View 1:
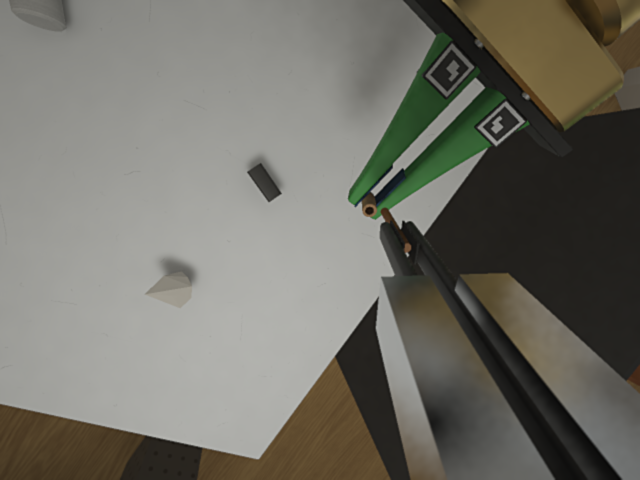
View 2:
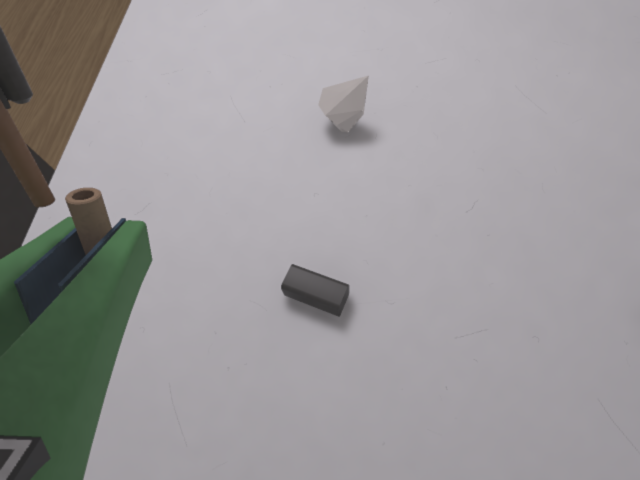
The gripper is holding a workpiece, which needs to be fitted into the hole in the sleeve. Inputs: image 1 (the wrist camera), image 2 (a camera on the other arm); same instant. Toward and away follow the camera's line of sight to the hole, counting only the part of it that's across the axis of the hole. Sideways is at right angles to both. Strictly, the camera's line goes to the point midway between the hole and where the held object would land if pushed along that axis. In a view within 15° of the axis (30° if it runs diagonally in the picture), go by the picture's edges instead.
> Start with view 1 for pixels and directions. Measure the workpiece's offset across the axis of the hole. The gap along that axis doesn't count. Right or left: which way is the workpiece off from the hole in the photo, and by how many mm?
Right, 9.2 mm
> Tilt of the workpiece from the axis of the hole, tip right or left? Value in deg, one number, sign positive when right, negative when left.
-6
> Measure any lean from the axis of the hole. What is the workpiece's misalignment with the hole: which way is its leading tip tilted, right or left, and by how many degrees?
Left, 6 degrees
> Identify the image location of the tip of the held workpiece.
x=384, y=211
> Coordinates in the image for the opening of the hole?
x=369, y=210
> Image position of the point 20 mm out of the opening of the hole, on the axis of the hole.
x=371, y=225
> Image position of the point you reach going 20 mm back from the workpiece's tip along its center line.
x=392, y=224
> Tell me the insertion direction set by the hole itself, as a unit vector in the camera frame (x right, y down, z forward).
[0.09, -0.51, 0.85]
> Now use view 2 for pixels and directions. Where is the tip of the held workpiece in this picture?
x=44, y=201
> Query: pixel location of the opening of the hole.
x=83, y=194
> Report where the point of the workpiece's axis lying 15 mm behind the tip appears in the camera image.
x=17, y=153
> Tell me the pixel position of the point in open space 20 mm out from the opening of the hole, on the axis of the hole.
x=60, y=127
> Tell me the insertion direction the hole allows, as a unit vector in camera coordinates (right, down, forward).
[-0.07, 0.80, 0.60]
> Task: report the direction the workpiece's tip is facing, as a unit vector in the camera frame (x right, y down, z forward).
[-0.02, 0.74, 0.68]
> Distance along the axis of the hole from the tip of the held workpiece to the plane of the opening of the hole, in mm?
0.6 mm
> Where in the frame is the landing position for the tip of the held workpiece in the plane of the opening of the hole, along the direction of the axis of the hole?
x=45, y=203
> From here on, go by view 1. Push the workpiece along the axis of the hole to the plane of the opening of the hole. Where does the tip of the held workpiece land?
x=384, y=210
